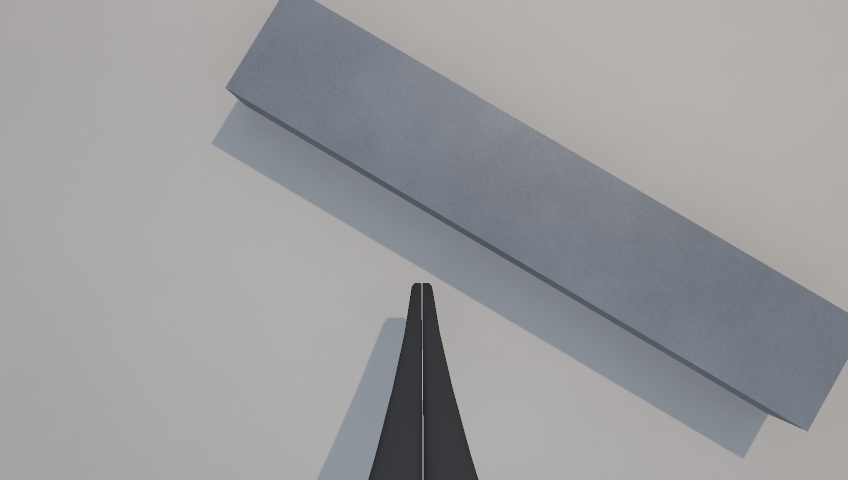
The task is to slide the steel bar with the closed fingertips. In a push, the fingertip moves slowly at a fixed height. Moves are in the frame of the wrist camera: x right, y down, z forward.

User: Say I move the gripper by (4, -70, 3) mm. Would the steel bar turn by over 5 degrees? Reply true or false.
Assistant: true

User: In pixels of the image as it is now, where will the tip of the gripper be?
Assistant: (435, 31)

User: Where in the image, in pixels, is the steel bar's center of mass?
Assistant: (537, 208)

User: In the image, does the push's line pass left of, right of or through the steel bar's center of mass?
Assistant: Left of it

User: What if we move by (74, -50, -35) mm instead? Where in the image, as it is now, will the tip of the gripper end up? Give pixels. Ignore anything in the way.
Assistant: (786, 62)

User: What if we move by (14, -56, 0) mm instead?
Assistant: (475, 80)

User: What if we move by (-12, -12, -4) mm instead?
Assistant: (375, 245)
